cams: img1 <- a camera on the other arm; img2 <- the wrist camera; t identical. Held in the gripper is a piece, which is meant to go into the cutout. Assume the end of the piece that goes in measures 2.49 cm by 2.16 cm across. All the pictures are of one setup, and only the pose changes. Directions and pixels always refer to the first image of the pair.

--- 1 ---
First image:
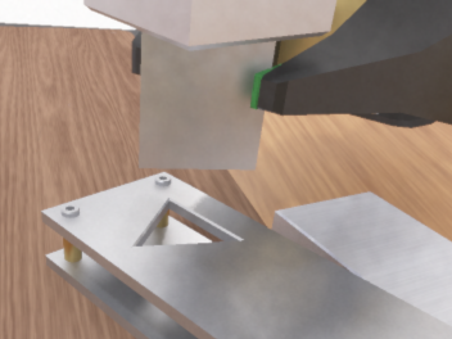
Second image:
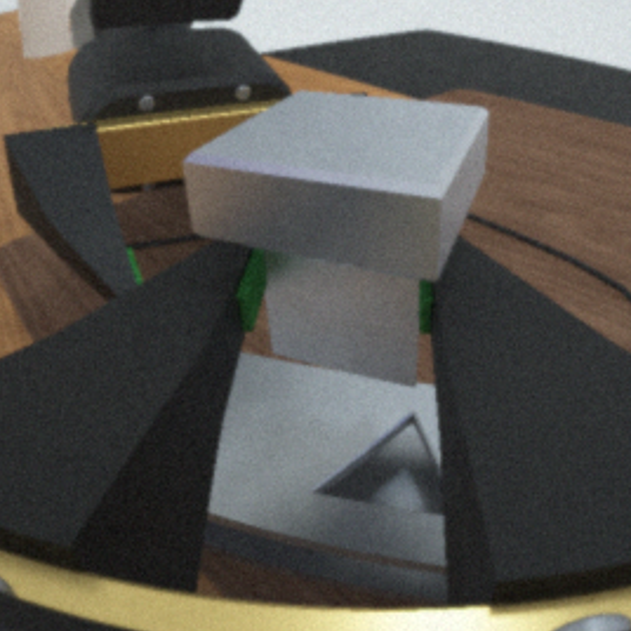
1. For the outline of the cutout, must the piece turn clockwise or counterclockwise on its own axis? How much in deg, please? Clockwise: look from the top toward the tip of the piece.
Counterclockwise, 6°
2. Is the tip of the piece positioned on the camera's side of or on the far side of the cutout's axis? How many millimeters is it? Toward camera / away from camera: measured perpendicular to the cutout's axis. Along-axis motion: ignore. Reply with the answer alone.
Camera's side, 11 mm
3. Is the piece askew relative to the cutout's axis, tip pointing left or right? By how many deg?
0°

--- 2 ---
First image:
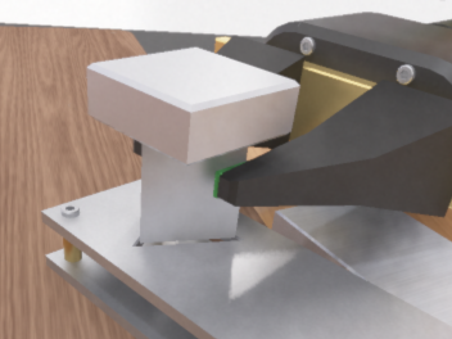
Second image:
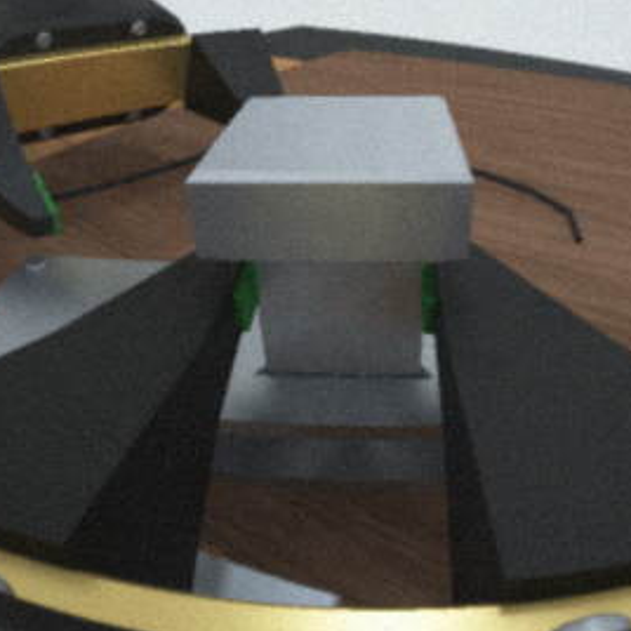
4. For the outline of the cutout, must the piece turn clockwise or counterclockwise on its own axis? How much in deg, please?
0°
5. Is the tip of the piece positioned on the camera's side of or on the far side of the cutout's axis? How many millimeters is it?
0 mm
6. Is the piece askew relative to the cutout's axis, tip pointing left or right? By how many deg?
0°

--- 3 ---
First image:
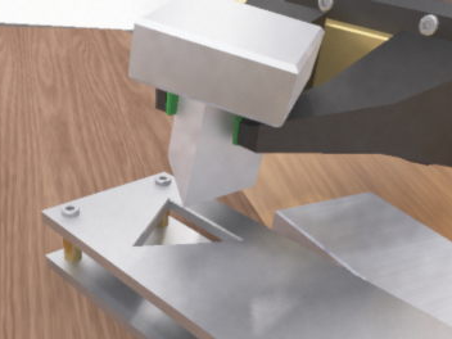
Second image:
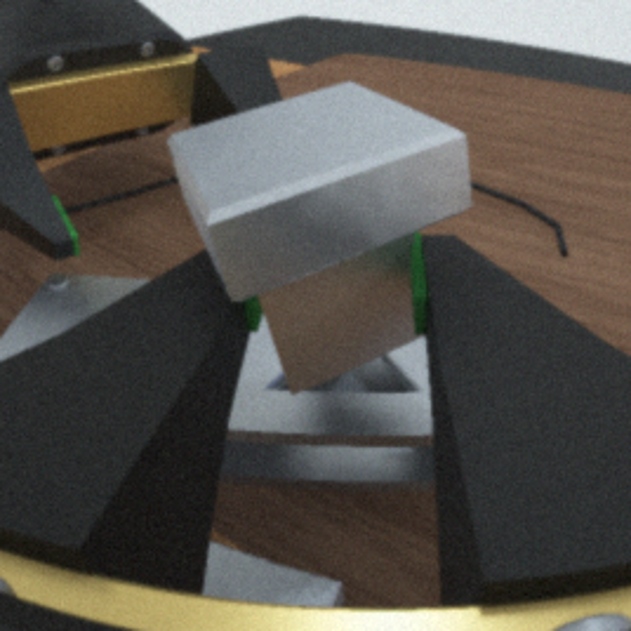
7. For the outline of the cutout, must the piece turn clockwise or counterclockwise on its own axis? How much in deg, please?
Clockwise, 28°
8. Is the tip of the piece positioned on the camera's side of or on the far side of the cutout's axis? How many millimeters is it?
Far side, 5 mm
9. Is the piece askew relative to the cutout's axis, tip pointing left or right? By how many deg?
Left, 6°
